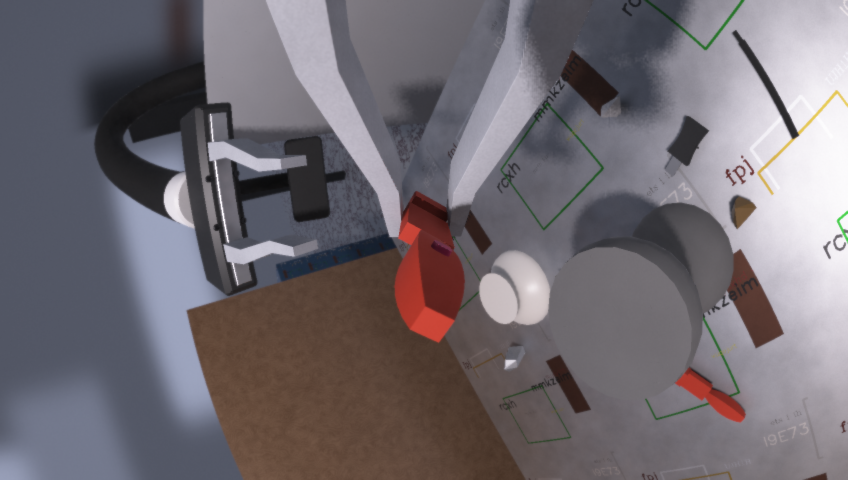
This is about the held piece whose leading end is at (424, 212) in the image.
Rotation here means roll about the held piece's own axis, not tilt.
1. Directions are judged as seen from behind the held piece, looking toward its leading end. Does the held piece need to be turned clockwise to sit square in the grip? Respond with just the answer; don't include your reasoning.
No

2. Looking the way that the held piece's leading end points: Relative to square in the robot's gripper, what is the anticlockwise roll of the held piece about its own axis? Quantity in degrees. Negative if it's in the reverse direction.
-30

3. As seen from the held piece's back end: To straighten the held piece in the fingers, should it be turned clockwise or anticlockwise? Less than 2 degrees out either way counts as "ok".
Anticlockwise
